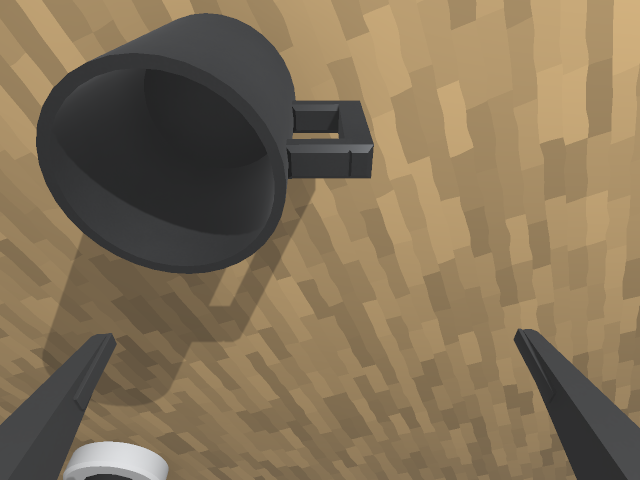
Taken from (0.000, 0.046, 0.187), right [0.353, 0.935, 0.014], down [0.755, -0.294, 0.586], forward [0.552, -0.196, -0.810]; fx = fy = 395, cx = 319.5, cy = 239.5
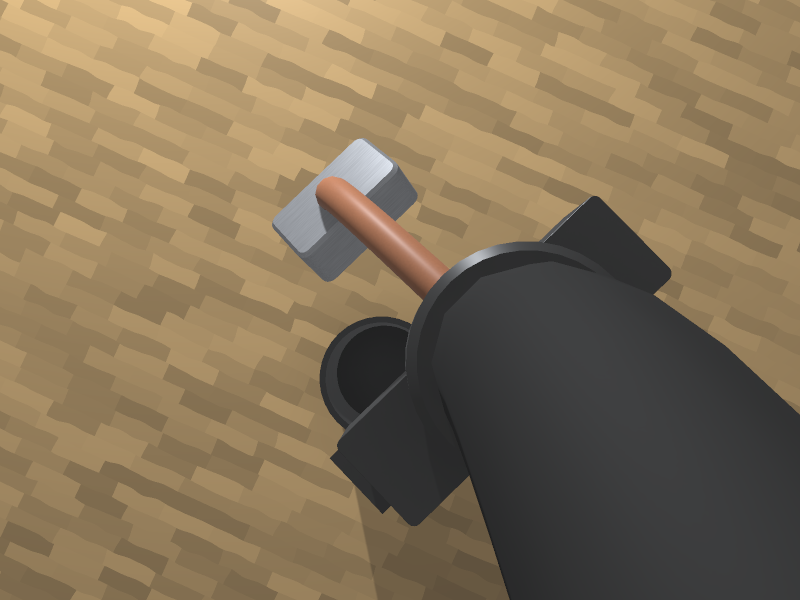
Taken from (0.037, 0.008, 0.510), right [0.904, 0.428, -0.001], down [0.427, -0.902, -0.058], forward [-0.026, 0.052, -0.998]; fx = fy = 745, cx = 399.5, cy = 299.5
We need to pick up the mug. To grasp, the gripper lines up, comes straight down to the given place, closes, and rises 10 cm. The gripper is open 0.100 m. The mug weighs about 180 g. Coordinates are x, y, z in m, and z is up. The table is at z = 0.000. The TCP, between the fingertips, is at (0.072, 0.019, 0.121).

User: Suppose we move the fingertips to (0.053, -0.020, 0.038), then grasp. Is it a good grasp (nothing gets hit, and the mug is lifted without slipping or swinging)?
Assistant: Yes.

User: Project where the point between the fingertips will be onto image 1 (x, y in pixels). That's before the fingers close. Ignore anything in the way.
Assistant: (209, 171)

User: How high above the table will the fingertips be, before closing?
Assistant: 0.038 m

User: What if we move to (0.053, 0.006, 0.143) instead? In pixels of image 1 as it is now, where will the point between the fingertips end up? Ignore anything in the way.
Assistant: (215, 384)

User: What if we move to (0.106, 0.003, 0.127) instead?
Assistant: (306, 437)

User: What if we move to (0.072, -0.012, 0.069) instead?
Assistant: (238, 247)

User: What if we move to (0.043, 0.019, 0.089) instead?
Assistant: (276, 178)
